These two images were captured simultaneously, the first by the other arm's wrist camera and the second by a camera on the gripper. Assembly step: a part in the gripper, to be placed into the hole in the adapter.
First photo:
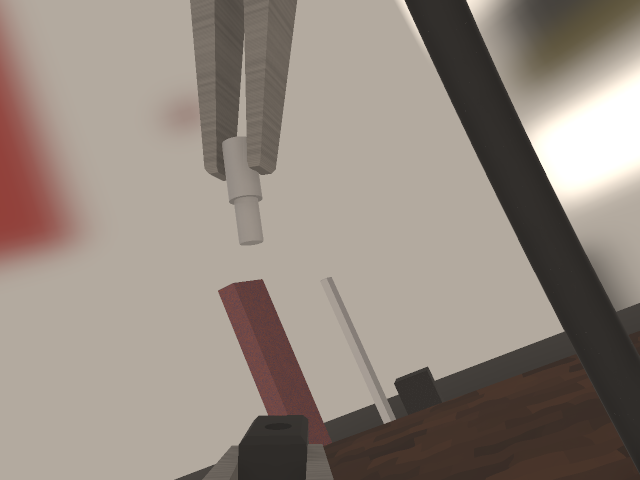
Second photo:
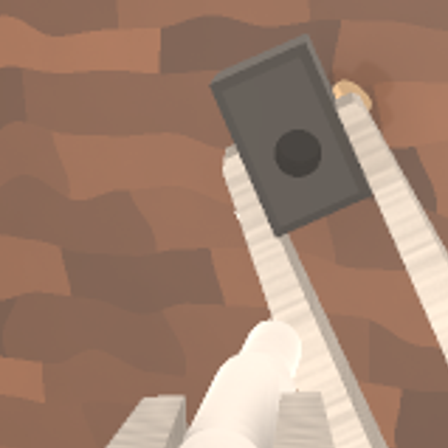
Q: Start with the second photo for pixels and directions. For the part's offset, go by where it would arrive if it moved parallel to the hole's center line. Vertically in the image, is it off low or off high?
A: Low

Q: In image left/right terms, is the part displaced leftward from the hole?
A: Yes

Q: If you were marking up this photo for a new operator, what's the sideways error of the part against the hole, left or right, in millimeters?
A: Left, 2 mm

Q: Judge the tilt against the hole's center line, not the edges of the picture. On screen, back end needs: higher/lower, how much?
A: Higher, 4°

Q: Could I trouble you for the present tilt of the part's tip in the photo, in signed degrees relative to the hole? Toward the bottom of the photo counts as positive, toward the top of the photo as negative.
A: -4°

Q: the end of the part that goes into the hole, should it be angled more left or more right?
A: left
